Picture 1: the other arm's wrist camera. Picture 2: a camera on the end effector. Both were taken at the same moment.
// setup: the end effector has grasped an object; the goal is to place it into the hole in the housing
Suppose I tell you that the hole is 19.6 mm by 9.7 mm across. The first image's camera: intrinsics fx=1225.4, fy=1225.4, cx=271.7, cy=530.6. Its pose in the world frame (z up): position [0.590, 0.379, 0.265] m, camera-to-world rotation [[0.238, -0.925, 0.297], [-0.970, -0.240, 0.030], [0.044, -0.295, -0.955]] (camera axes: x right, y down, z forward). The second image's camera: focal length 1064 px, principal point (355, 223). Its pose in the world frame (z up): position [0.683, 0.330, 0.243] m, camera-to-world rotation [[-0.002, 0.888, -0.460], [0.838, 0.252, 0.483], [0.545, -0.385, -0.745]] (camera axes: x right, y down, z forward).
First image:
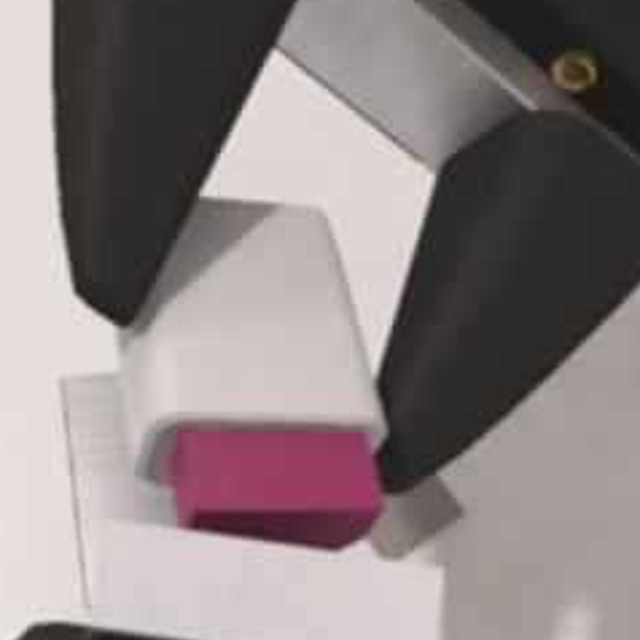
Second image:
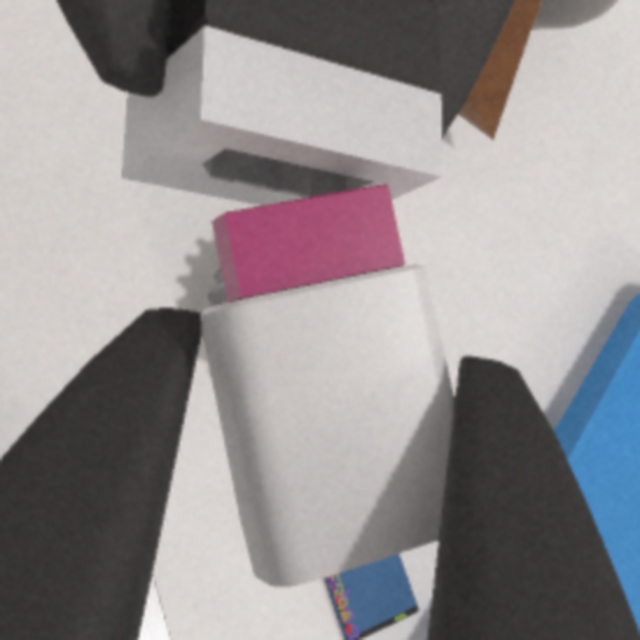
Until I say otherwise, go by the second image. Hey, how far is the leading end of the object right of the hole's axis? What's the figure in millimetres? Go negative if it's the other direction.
1.6
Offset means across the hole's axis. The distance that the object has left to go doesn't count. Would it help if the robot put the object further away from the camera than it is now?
Yes
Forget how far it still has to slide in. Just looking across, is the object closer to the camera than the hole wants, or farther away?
closer
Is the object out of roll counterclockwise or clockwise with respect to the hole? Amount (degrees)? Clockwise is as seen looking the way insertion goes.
Counterclockwise, 13°
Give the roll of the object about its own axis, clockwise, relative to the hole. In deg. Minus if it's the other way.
-13
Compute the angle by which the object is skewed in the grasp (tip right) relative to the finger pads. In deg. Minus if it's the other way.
-21
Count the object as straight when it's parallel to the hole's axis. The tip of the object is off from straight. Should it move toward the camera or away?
away
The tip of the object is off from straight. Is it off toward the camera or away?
toward
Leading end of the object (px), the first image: (278, 535)
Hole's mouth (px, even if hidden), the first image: (268, 588)
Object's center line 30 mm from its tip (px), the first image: (230, 299)
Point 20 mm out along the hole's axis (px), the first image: (293, 416)
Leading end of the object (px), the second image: (295, 203)
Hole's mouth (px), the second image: (281, 177)
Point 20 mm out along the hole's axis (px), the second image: (278, 347)
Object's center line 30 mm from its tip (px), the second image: (350, 468)
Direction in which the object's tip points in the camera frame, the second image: [-0.21, -0.98, 0.07]
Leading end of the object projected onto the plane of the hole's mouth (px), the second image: (295, 168)
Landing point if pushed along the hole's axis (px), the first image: (272, 574)
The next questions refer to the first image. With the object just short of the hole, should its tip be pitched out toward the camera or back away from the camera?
Back away from the camera
